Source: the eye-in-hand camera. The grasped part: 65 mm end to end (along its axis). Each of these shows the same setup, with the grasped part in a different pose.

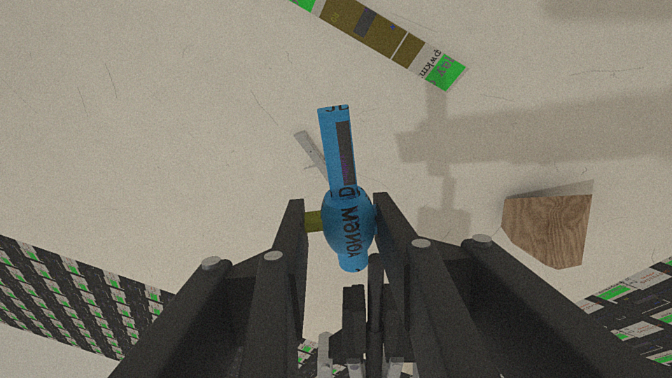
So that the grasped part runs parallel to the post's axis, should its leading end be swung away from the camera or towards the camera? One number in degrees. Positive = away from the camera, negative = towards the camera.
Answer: 1.7

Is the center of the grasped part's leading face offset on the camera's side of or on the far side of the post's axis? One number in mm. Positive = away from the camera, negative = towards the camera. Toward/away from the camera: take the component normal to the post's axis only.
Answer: -3.5

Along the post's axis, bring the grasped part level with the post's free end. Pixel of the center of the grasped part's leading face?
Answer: (353,265)

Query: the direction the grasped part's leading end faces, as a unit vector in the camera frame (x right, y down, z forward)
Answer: [0.12, 0.82, 0.56]

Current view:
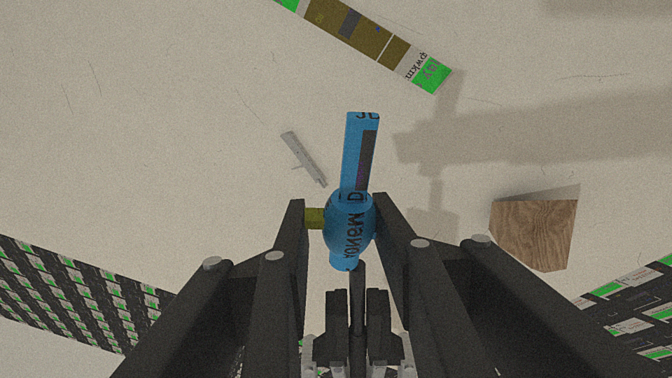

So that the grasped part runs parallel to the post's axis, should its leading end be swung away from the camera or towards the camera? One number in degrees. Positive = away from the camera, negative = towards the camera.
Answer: -1.7

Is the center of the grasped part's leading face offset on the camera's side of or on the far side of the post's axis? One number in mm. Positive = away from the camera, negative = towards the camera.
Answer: 0.6

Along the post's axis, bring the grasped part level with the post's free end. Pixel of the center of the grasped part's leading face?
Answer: (343,264)

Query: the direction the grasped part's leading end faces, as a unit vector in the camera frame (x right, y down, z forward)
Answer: [-0.07, 0.77, 0.63]

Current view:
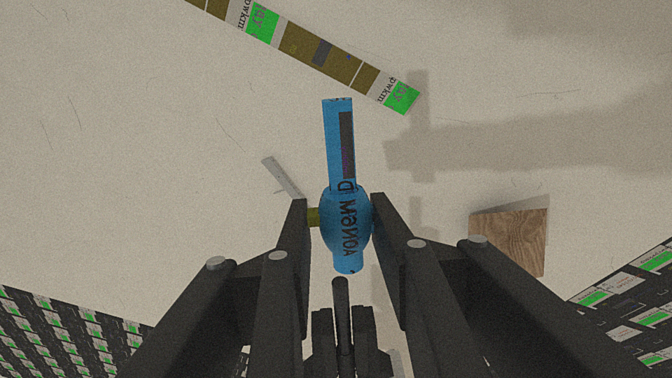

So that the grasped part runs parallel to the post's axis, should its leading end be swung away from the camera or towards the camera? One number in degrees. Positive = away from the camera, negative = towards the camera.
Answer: 7.0

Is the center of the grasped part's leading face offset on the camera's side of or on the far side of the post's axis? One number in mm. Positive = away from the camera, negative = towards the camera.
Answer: -1.8

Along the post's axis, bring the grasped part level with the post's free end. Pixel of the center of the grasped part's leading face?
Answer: (349,285)

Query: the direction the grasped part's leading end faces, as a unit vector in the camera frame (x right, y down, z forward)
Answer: [0.07, 0.89, 0.45]

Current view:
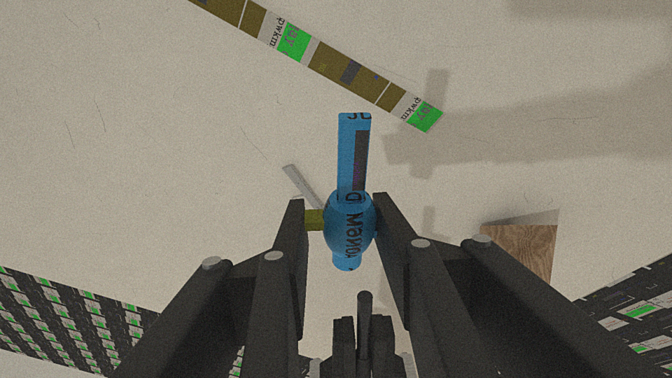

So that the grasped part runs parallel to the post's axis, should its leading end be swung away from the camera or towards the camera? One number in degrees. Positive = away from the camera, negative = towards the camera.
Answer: -3.4

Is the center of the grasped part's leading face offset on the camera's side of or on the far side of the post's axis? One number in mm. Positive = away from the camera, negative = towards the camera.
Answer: 0.0

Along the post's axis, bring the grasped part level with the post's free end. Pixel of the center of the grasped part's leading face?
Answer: (347,296)

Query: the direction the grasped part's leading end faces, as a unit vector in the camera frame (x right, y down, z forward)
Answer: [-0.02, 0.76, 0.64]

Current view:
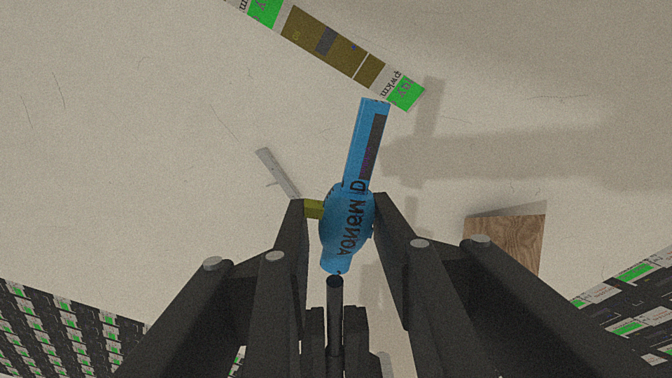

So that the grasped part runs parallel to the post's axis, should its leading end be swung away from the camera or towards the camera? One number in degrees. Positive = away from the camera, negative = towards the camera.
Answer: 9.8

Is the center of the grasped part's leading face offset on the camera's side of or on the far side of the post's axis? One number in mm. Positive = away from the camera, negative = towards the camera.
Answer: 1.7

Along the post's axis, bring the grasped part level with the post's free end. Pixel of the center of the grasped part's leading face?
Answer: (334,277)

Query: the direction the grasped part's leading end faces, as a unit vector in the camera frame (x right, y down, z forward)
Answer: [-0.21, 0.89, 0.40]

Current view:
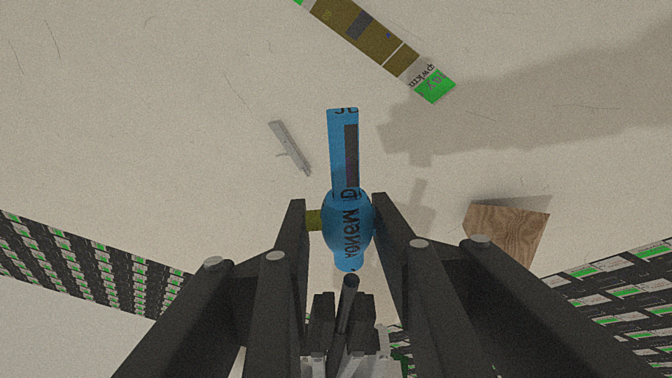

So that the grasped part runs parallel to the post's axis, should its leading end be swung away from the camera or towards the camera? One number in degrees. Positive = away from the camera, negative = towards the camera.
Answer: 7.5

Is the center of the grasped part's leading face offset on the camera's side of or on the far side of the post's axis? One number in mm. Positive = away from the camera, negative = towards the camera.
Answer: 1.8

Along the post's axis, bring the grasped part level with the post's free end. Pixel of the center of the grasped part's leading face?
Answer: (346,275)

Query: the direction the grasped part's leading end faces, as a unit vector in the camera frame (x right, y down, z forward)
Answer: [0.05, 0.80, 0.60]

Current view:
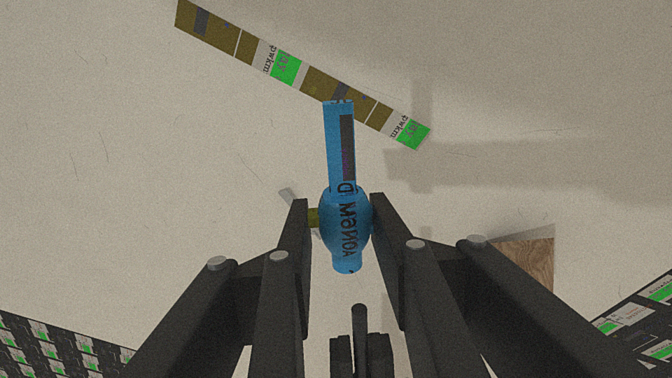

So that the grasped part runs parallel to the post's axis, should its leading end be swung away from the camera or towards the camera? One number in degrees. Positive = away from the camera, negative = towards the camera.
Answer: 0.0

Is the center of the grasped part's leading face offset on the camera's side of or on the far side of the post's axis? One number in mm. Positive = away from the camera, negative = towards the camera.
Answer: -1.2

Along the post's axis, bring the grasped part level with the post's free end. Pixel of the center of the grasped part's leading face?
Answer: (350,311)

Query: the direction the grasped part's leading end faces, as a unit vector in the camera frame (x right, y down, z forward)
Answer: [0.06, 0.87, 0.49]

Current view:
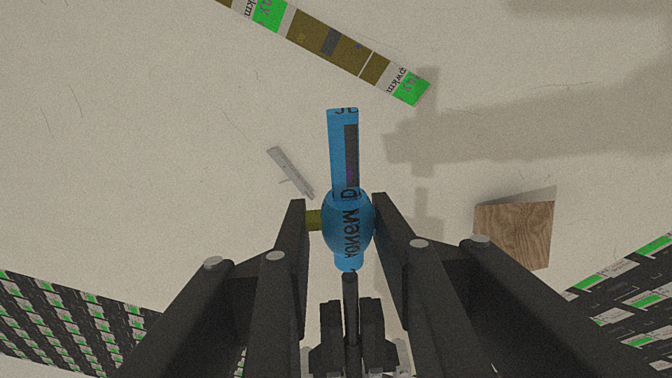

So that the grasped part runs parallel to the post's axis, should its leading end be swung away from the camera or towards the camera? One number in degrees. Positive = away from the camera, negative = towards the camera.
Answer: 0.0

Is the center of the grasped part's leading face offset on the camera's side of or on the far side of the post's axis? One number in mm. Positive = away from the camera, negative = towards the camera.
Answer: 0.0

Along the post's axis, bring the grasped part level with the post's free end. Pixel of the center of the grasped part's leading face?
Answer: (349,276)

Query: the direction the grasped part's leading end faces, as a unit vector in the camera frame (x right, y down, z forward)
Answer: [0.05, 0.80, 0.60]
